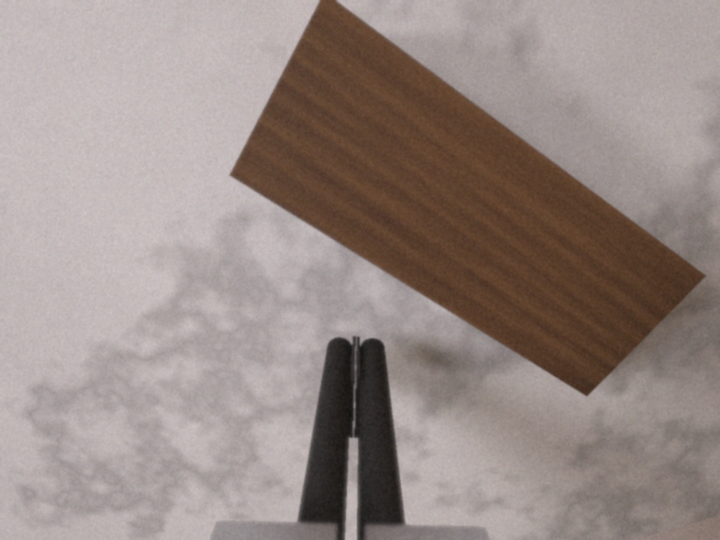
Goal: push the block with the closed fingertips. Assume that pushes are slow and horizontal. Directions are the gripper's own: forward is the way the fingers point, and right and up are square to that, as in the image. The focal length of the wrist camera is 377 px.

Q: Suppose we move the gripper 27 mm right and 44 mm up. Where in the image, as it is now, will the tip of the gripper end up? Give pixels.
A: (452, 234)

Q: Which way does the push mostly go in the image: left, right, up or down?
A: up

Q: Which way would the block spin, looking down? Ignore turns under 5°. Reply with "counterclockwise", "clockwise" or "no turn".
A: no turn

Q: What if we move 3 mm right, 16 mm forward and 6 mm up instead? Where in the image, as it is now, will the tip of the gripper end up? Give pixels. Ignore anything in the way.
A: (365, 324)
